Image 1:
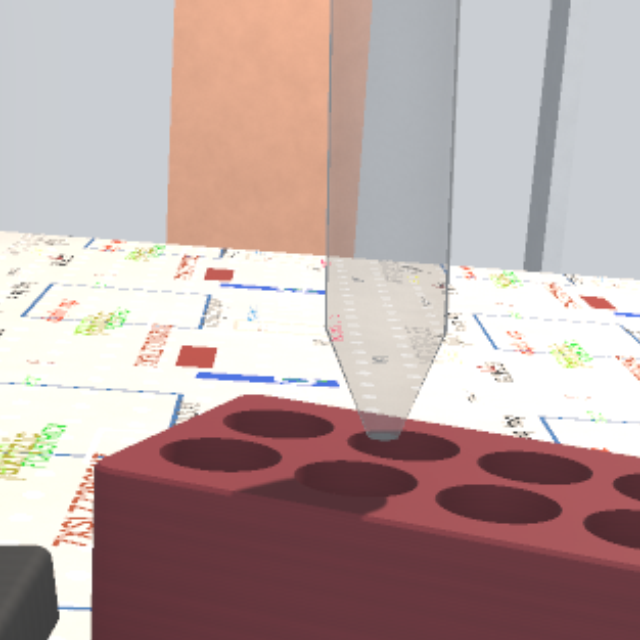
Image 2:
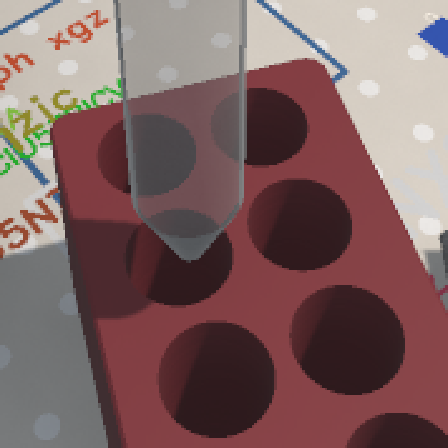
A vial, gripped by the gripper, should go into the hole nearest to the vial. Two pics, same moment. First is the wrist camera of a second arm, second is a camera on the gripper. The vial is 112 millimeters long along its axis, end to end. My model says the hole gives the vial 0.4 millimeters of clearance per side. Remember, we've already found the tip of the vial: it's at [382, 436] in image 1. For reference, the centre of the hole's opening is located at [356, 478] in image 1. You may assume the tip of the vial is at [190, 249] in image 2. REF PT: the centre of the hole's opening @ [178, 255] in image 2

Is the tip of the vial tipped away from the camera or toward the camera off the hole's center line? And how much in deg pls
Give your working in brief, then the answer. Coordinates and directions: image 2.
If it were straight, the vial would be seen about 31° from end-on
It's seen about 34° from end-on
Its top leans 34 - 31 = 3° away from the camera, so its tip points toward the camera
Answer: 3 deg toward

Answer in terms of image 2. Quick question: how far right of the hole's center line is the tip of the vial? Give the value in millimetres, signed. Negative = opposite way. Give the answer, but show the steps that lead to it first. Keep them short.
Tip at [190, 249], hole at [178, 255]
Gap along the axis ≈ 7.2 mm
Pushed straight in, it lands at [190, 270]
Its miss has a component of 11.2 px right
Scale that way ≈ 5.44 px/mm
Offset = 11.2 / 5.44 = 2.1 mm
Answer: 2.1

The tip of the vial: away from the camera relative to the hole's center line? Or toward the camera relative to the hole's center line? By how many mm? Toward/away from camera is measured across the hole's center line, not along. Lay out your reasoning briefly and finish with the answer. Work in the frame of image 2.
Image 2: tip at [190, 249], hole at [178, 255]
Image 1: tip at [382, 436], hole at [356, 478]
Let g be the gap along the axis, d the offset away from image 2's camera, and s the offset to the right in image 2
s ≈ 2.1 mm
In image 2 it looks 1.0 mm out along the axis: 0.51 g + 0.86 d - 0.01 s = 1.0
In image 1 it looks 6.9 mm out along the axis: 0.96 g + 0.16 d + 0.24 s = 6.9
Solving: g = 7.2 mm, d = -3.1 mm
Answer: 3.1 mm toward

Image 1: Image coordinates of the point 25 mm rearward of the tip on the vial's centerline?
[387, 279]

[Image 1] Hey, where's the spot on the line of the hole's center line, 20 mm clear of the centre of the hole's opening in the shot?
[365, 356]

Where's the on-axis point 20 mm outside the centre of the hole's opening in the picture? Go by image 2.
[176, 193]

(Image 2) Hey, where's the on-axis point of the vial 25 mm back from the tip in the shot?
[186, 159]

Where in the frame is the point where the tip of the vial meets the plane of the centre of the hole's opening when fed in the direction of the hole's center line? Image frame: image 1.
[379, 480]
